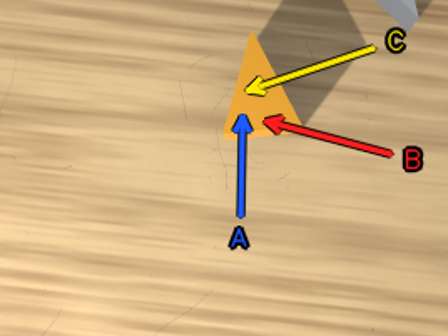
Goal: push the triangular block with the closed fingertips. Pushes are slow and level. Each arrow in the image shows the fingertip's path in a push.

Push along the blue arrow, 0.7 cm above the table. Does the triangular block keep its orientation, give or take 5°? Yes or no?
No
